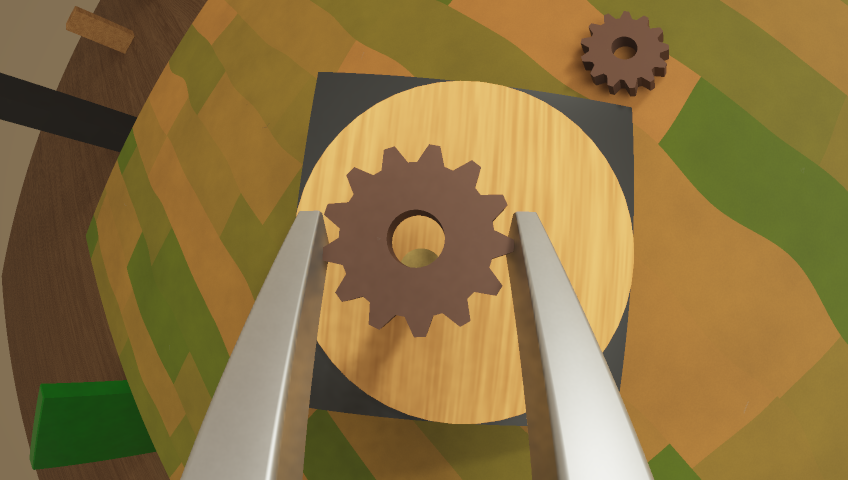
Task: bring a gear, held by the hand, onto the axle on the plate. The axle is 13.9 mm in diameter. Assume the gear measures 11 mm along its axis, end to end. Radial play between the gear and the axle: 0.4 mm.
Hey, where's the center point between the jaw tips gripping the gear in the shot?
(417, 229)
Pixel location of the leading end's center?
(418, 242)
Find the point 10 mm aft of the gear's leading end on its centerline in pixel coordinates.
(415, 238)
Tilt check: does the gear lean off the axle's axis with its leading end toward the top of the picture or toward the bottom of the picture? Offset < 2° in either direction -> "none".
none
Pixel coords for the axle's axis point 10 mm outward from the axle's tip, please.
(421, 269)
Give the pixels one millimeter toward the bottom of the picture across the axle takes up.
3.2
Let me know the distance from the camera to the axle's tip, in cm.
14.1 cm
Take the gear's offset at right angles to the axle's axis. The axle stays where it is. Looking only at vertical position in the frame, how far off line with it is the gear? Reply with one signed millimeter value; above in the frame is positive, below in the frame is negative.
+7.3 mm
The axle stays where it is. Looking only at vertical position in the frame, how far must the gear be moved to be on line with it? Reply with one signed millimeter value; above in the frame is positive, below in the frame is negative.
-7.3 mm
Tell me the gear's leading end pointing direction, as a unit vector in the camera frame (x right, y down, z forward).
[0.06, 0.09, 0.99]
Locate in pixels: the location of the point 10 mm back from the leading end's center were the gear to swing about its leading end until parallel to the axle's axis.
(418, 238)
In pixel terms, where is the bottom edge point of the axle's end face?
(421, 292)
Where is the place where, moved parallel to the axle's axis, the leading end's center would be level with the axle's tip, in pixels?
(418, 247)
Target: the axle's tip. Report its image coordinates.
(421, 270)
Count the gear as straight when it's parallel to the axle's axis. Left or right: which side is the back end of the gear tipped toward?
Left
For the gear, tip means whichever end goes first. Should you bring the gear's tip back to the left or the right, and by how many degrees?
The left, 4°
